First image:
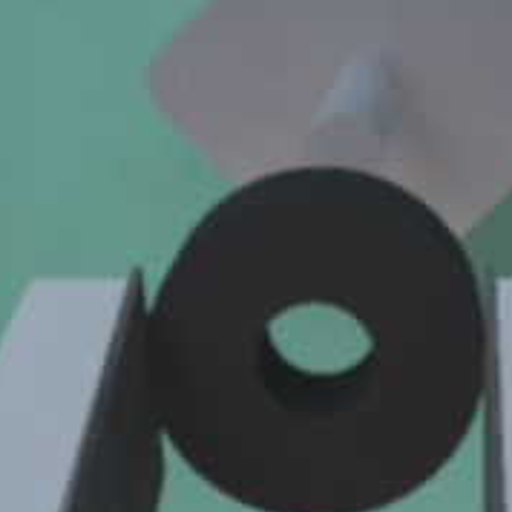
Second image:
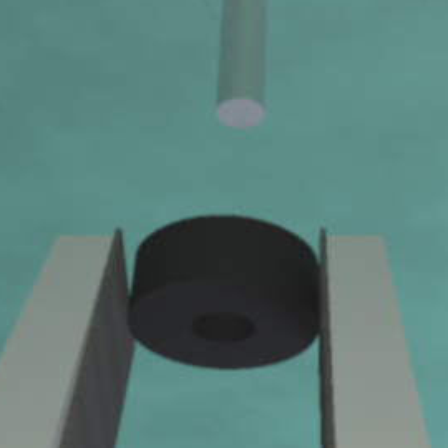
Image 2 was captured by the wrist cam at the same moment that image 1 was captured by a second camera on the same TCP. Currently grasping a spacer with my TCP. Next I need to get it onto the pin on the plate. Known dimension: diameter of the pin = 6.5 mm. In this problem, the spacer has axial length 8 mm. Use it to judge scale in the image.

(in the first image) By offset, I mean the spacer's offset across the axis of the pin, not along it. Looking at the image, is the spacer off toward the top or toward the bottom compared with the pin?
It's off toward the bottom of the image.
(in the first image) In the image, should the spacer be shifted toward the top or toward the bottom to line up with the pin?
Toward the top
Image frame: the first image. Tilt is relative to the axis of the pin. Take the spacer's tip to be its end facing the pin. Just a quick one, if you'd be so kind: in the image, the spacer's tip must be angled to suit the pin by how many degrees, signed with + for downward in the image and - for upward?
+3°
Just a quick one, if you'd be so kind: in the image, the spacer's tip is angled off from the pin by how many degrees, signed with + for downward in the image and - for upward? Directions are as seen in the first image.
-3°
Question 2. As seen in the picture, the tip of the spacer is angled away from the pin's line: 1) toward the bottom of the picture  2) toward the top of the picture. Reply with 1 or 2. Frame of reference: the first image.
2
